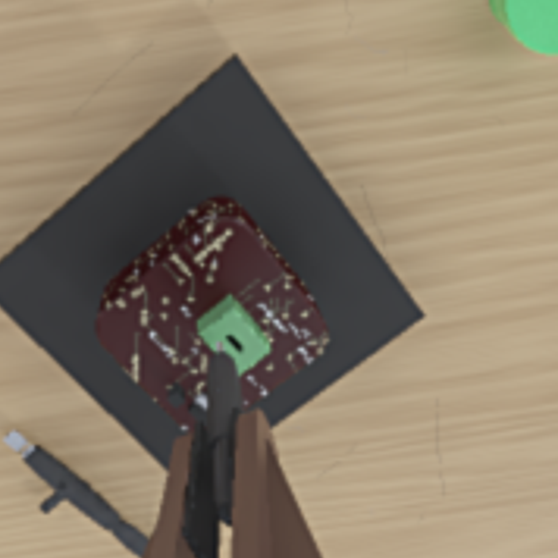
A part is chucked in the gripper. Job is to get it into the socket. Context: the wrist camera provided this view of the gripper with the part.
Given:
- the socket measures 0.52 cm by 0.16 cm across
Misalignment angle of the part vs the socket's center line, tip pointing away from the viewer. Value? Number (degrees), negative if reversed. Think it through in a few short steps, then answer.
Tip at (222, 349)
50 mm back along its center line: (227, 474)
If it were straight, that would be at (239, 466)
The difference has a component of 6.3 px away from the viewer
At about 5.21 px/mm, that's 6.3 / 5.21 = 1.2 mm
Its rear end leans asin(1.2 / 50) = 1° that way, so its tip points toward the viewer
Answer: -1
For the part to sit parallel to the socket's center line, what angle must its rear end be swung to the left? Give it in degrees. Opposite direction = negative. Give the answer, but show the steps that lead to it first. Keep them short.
Tip at (222, 349)
50 mm back along its center line: (227, 474)
If it were straight, that would be at (239, 466)
The difference has a component of 13.6 px to the left
At about 6.09 px/mm, that's 13.6 / 6.09 = 2.2 mm
Its rear end leans asin(2.2 / 50) = 3° that way, so its tip points to the right
Answer: -3
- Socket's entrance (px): (235, 343)
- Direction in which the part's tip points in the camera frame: [-0.05, -0.48, 0.88]
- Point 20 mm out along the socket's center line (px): (242, 380)
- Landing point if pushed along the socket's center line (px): (221, 345)
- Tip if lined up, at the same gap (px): (236, 347)
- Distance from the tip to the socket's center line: 3.1 mm
